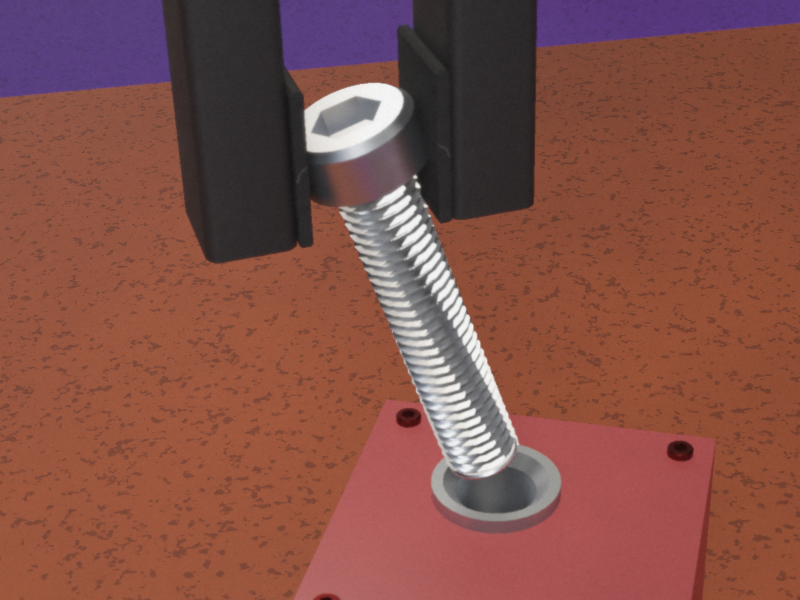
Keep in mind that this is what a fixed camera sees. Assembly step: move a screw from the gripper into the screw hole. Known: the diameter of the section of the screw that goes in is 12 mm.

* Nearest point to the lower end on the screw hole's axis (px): (495, 444)
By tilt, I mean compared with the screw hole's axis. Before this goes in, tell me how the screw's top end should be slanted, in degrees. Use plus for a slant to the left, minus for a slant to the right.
-16°
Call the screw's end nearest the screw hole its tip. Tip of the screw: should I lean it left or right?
Left.
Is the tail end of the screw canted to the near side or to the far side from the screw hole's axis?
Near side
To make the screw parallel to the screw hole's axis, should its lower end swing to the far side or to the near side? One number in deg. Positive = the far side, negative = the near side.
-7
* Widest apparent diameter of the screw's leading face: 72 px
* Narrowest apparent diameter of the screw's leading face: 47 px
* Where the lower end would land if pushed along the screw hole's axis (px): (483, 491)
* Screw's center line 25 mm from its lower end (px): (436, 337)
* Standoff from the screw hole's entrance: 7.3 mm
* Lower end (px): (483, 454)
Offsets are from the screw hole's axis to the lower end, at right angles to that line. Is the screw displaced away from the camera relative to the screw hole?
No
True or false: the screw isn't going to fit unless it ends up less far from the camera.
False
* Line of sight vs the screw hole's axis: 53°
